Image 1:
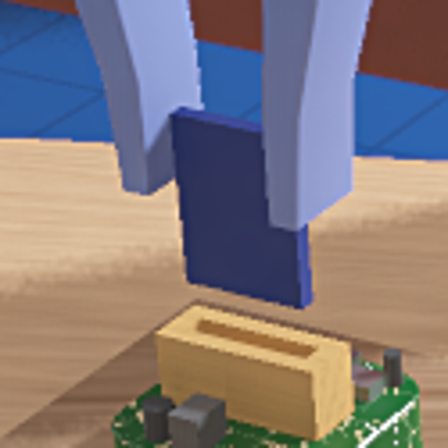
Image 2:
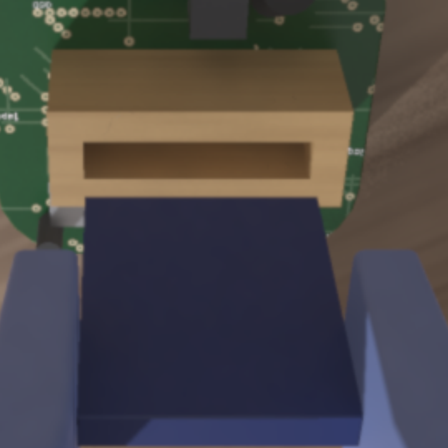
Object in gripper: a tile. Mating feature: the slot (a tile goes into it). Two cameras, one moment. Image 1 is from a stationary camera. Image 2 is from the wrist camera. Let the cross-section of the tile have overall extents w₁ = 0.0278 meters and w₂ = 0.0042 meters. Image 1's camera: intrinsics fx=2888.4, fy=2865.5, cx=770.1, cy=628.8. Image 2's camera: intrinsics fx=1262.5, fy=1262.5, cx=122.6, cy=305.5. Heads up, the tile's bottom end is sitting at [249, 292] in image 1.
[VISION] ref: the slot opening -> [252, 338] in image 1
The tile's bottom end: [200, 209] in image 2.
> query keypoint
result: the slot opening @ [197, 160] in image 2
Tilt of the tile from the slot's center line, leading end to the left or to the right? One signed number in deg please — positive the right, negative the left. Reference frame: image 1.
0
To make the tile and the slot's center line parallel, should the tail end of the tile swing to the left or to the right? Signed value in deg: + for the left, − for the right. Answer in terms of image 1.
0
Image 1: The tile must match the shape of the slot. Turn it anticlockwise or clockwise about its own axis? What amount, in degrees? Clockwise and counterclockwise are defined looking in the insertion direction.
0 deg
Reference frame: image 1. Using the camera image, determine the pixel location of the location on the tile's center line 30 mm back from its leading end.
[237, 157]
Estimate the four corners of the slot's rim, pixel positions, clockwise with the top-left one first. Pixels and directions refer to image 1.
[185, 329], [200, 318], [320, 347], [305, 359]
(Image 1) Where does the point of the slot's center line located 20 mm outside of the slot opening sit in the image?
[244, 251]
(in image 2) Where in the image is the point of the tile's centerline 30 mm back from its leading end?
[214, 379]
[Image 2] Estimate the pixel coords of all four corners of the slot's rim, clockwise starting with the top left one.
[82, 142], [314, 142], [310, 178], [83, 178]
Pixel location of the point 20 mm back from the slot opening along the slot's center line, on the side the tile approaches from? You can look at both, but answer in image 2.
[205, 256]
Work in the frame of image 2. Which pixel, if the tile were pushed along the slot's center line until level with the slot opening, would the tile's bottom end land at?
[196, 162]
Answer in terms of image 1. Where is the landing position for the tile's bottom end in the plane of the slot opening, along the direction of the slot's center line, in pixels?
[253, 338]
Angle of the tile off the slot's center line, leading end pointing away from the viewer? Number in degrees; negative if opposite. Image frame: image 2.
0
